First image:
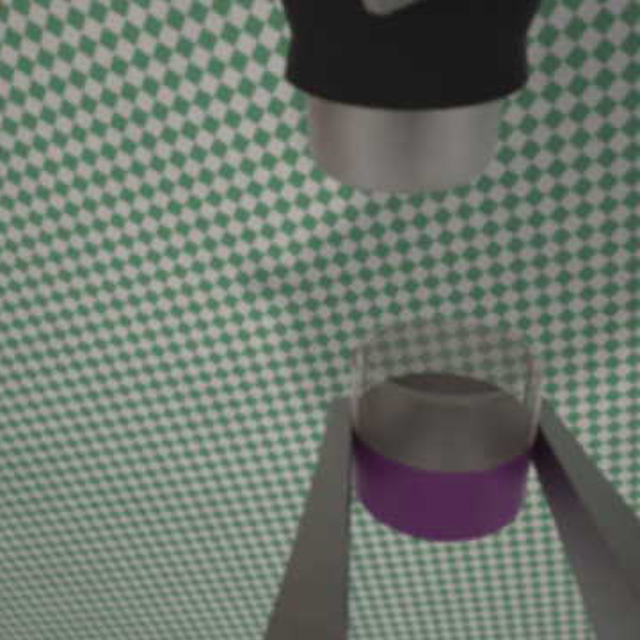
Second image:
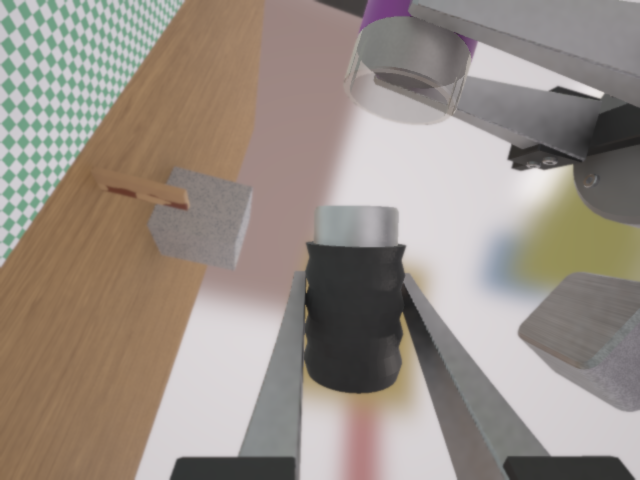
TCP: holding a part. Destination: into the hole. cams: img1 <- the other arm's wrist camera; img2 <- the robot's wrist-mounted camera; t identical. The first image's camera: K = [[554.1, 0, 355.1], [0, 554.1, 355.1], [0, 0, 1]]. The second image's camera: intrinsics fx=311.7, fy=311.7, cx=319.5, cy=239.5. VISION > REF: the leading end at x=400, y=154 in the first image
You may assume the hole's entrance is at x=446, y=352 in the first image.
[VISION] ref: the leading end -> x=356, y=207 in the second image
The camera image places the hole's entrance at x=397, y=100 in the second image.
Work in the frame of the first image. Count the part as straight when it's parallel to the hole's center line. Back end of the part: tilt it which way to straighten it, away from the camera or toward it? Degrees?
Away from the camera, 16°
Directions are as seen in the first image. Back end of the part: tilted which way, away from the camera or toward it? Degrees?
Toward the camera, 16°
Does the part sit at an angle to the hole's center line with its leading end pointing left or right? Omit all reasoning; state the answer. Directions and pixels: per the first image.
left
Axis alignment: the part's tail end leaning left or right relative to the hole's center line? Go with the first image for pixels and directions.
right
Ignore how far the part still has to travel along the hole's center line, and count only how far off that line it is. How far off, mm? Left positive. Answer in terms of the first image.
8.4 mm
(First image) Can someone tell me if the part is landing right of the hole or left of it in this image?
It's landing left of it.
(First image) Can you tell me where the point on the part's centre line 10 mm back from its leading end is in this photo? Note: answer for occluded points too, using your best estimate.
x=404, y=79
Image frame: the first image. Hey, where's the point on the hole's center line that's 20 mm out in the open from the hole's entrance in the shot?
x=455, y=233
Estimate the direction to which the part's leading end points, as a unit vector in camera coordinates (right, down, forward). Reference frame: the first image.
[0.00, 0.74, 0.67]
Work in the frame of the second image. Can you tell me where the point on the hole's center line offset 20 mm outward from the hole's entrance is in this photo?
x=375, y=169
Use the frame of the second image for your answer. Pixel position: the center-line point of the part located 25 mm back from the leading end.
x=353, y=287
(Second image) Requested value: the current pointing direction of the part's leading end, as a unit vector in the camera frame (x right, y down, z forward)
[0.02, -1.00, -0.06]
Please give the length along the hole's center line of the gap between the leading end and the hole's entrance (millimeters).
31.1
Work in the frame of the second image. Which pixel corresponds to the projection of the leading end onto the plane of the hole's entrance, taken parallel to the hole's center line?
x=386, y=110
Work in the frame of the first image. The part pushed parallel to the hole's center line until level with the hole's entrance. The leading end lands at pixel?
x=395, y=350
